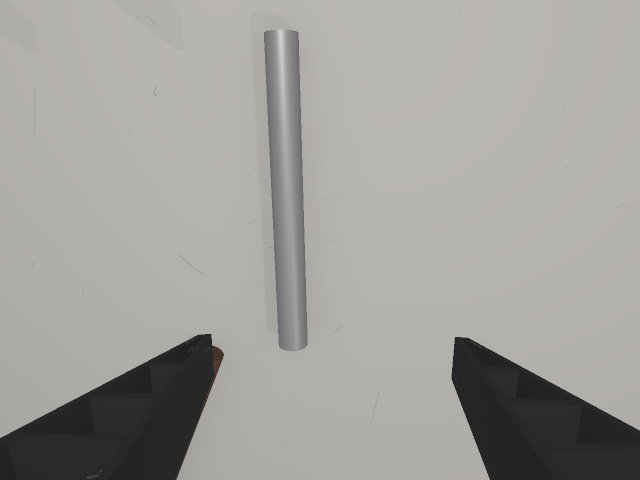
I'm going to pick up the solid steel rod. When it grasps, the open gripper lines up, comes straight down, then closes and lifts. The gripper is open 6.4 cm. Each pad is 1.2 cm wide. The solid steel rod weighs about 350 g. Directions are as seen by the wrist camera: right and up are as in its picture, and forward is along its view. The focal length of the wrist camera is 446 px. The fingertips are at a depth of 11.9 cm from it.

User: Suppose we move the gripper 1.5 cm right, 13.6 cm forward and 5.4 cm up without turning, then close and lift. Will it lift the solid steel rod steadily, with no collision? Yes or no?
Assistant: No

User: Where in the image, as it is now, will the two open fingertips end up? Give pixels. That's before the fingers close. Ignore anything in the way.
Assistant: (295, 200) and (407, 200)

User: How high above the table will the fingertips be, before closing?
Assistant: 0.8 cm

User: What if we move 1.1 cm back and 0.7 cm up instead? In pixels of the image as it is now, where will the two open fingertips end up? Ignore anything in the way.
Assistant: (201, 340) and (467, 343)

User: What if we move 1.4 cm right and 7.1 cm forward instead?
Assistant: (285, 312) and (435, 313)

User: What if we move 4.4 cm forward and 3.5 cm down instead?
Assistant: (242, 418) and (417, 422)

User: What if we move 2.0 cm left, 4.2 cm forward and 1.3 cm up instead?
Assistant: (184, 290) and (361, 292)

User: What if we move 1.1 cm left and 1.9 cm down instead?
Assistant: (170, 426) and (409, 430)

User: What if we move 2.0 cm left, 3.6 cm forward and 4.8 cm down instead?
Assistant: (179, 466) and (363, 470)

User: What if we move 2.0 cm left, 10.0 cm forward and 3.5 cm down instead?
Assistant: (221, 374) and (351, 376)

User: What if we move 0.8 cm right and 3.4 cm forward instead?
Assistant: (260, 329) and (447, 331)
